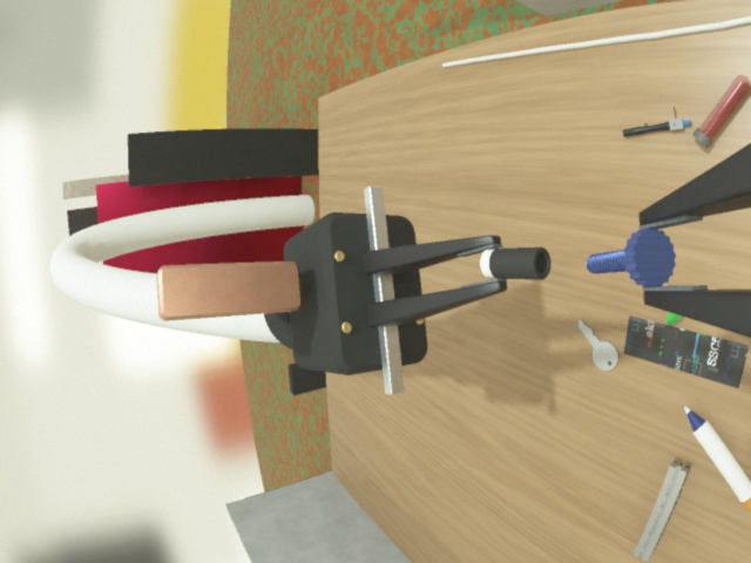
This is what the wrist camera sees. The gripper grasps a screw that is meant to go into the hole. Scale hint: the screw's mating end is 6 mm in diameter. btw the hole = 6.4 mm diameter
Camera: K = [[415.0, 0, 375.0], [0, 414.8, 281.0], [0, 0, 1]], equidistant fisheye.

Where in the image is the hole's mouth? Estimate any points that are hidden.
[542, 263]

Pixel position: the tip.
[593, 264]

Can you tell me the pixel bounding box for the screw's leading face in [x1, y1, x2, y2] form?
[585, 254, 601, 273]

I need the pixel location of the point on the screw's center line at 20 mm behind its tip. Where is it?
[631, 259]

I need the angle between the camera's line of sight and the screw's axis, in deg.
31.8°

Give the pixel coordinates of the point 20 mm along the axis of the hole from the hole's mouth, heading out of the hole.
[596, 263]

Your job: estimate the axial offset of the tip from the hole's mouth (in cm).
1.7 cm

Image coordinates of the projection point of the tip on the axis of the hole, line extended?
[587, 263]

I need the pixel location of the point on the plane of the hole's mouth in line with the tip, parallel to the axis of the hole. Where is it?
[549, 264]

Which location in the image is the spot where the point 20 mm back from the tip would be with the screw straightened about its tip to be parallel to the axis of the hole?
[653, 264]

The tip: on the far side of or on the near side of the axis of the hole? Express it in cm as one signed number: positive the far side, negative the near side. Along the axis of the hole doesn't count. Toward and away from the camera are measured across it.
0.4

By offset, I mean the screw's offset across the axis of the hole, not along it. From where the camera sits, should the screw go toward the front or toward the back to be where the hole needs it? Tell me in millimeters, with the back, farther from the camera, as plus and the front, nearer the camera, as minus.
-4 mm

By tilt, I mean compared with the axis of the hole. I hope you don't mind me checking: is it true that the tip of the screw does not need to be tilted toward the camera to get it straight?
No

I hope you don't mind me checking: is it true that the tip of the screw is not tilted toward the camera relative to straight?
Yes
